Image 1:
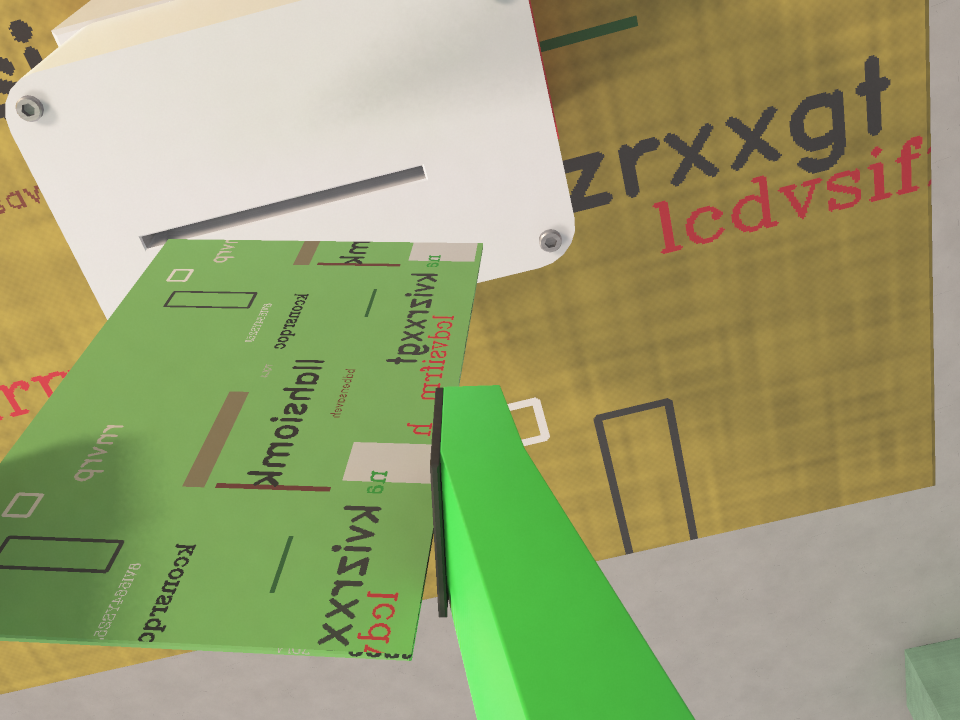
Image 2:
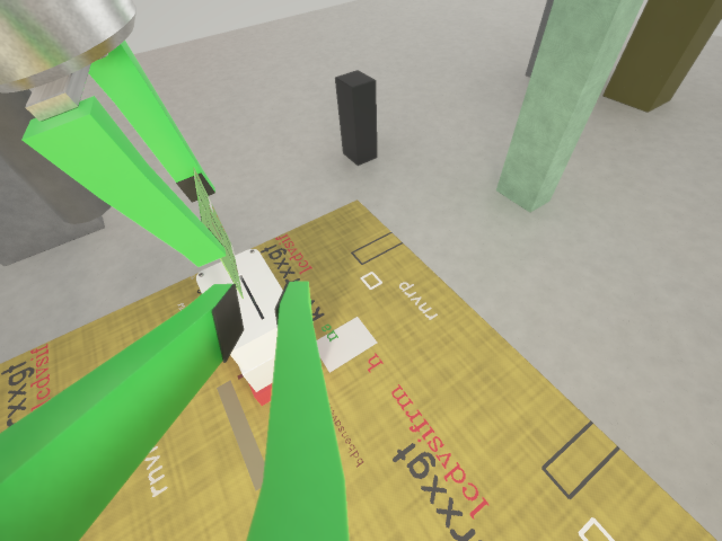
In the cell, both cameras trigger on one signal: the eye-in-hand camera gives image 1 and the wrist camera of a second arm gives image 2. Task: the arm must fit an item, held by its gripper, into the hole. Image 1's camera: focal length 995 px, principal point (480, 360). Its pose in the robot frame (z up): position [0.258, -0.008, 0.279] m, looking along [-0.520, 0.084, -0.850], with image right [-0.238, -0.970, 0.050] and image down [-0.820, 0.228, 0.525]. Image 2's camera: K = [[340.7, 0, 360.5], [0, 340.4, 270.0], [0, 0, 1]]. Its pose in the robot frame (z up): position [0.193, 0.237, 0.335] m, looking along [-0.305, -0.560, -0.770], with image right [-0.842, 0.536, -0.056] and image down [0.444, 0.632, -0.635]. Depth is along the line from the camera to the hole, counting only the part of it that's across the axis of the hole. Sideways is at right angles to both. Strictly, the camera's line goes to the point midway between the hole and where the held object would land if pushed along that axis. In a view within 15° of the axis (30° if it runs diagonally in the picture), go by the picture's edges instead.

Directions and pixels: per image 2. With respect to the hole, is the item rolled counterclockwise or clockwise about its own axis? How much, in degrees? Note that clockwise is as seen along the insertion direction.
Clockwise, 12°
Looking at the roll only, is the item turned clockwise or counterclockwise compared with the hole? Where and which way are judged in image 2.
Clockwise
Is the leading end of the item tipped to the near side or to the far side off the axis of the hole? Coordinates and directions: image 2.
Far side
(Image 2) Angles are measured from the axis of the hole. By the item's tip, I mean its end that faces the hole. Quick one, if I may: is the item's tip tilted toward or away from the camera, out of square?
Away
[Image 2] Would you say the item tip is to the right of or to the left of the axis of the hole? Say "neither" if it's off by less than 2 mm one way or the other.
neither
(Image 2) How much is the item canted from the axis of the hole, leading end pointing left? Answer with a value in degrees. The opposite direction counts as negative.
0
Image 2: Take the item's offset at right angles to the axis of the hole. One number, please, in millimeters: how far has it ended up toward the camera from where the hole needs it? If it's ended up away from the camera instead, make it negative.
-10.4 mm
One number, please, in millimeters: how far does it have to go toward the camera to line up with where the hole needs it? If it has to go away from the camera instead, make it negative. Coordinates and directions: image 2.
+10.4 mm
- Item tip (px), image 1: (324, 242)
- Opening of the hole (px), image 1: (282, 208)
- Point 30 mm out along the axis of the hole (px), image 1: (260, 280)
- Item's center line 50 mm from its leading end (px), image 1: (241, 422)
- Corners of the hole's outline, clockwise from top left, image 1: (140, 237), (422, 165), (426, 178), (146, 249)
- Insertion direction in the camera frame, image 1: [-0.05, -0.52, 0.85]
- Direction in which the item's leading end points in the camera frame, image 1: [0.08, -0.56, 0.83]
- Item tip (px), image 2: (237, 271)
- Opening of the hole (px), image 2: (250, 295)
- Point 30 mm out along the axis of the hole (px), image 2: (239, 273)
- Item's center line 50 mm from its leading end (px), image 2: (217, 232)
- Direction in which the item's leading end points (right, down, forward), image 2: [-0.02, 0.54, 0.84]
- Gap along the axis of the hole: 22.3 mm
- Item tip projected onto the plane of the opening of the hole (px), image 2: (246, 287)
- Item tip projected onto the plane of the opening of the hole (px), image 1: (334, 192)
